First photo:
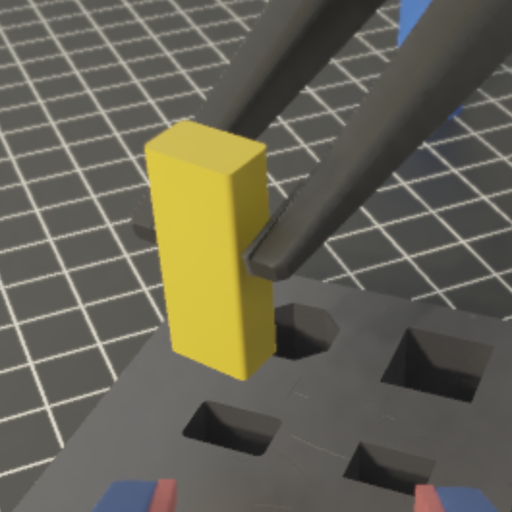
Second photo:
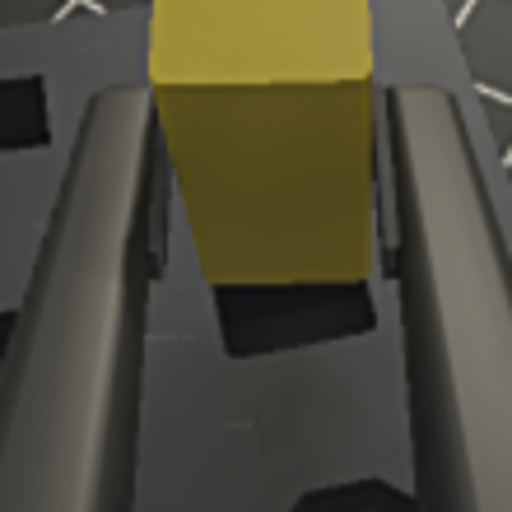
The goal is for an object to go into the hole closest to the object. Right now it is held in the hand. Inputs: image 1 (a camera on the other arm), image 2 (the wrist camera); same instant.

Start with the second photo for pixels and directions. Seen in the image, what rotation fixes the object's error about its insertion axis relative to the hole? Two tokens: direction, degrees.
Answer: anticlockwise 12
